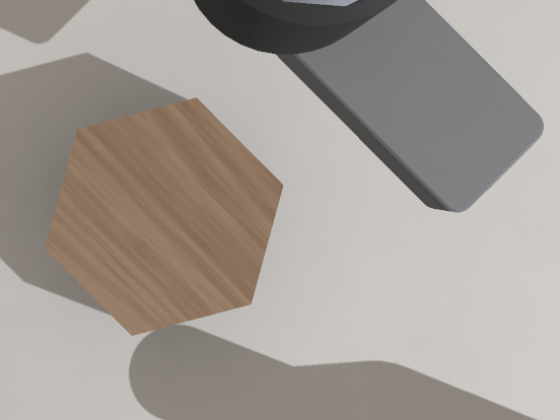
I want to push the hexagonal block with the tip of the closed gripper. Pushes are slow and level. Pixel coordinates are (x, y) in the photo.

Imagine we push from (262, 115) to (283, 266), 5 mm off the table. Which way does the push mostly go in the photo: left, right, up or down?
down

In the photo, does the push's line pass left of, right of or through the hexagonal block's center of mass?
Right of it

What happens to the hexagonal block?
It slides, and turns clockwise by about 30° (seen from above).
